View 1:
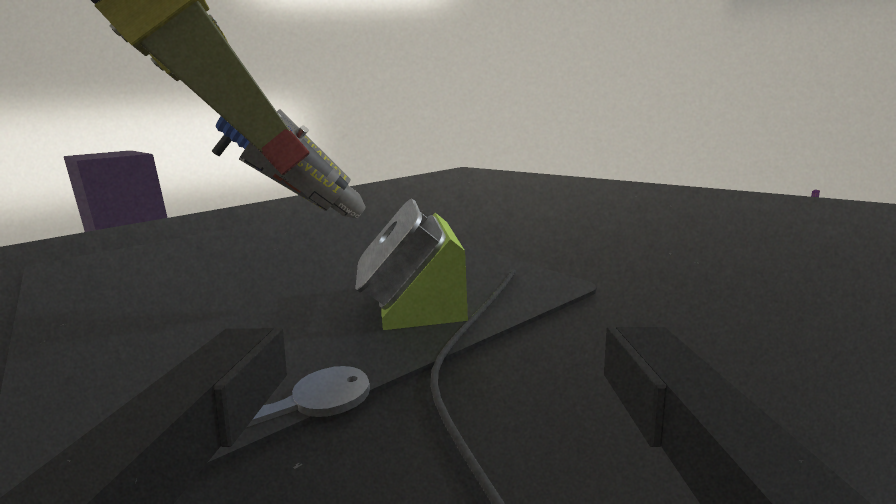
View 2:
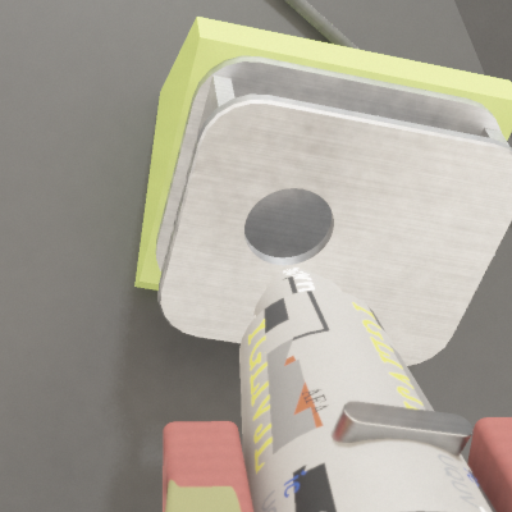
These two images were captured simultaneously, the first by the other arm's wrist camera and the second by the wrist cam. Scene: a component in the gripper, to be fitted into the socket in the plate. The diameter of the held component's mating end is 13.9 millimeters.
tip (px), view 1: [360, 212]
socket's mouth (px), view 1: [387, 232]
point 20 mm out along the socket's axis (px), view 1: [356, 208]
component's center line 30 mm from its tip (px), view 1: [311, 174]
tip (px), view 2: [292, 288]
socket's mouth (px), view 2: [289, 227]
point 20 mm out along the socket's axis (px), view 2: [306, 299]
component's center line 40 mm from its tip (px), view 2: [349, 479]
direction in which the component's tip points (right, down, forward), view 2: [-0.07, -0.65, 0.75]
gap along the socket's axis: 16.8 mm
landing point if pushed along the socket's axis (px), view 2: [279, 229]
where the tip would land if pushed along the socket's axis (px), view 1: [386, 232]

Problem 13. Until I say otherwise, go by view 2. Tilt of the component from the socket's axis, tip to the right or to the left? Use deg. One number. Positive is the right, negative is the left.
-2
